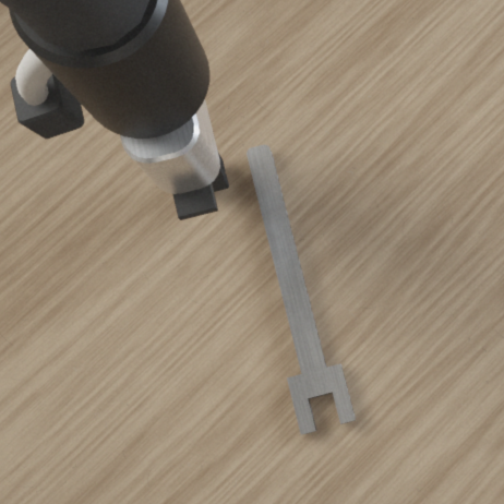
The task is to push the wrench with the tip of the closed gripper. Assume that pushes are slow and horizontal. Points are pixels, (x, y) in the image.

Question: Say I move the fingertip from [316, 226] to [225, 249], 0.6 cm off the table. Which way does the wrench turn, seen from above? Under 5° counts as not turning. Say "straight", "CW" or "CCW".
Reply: CCW
